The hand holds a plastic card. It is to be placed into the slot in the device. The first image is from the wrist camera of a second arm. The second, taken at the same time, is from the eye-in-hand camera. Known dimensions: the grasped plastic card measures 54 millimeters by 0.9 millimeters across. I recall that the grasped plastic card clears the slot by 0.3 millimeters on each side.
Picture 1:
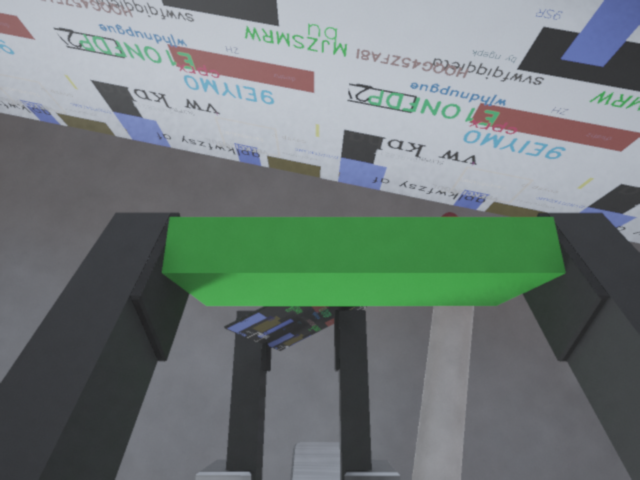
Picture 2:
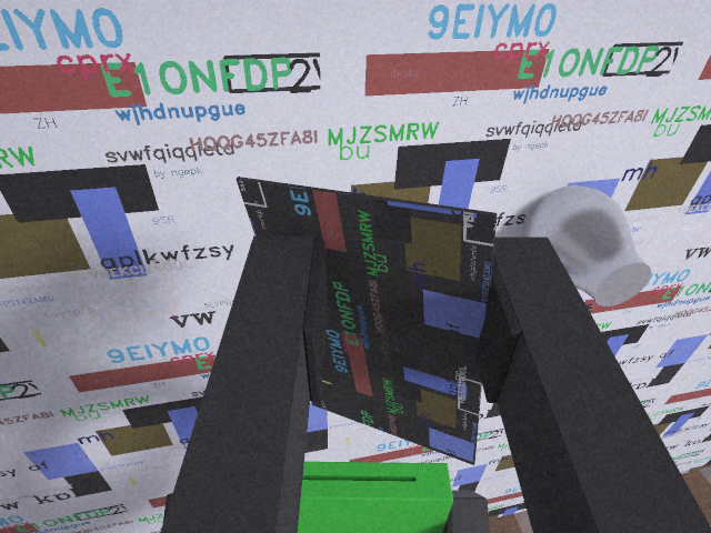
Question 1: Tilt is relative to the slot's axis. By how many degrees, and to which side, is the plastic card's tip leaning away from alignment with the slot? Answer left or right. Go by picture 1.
8 degrees, left
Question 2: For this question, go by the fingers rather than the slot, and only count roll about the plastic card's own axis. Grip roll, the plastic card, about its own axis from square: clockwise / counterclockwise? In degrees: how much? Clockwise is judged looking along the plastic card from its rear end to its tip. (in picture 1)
Clockwise, 25°
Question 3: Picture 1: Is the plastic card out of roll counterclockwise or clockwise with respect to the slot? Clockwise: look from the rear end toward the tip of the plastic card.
Clockwise
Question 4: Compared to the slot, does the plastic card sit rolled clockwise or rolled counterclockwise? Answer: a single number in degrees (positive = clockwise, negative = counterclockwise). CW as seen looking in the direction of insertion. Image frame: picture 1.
26
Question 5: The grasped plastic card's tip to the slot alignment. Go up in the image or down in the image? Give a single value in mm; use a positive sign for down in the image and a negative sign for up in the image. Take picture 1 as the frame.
3
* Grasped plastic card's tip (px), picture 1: x=291, y=293
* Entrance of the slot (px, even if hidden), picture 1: x=340, y=283
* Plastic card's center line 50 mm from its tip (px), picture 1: x=313, y=317
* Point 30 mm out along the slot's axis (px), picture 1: x=336, y=303
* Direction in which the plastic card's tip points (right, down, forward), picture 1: [-0.14, -0.35, -0.93]
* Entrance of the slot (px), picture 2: x=335, y=478
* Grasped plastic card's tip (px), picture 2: x=387, y=432
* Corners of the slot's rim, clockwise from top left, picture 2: x=258, y=474, x=413, y=476, x=413, y=481, x=257, y=479
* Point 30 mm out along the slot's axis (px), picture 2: x=334, y=431
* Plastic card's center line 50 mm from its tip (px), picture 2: x=370, y=322
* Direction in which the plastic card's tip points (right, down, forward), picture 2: [0.13, 0.76, 0.64]
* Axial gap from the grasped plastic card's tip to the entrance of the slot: 25 mm
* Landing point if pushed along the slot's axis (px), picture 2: x=383, y=470
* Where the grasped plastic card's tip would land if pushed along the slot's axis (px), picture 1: x=285, y=274
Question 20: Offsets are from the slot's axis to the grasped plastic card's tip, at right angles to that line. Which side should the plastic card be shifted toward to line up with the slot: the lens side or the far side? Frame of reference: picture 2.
the lens side
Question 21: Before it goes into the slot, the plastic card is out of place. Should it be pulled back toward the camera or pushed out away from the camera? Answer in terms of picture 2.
Pulled back
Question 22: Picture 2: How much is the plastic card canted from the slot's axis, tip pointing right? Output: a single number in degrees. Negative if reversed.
8
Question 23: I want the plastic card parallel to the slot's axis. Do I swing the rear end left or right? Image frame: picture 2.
Right
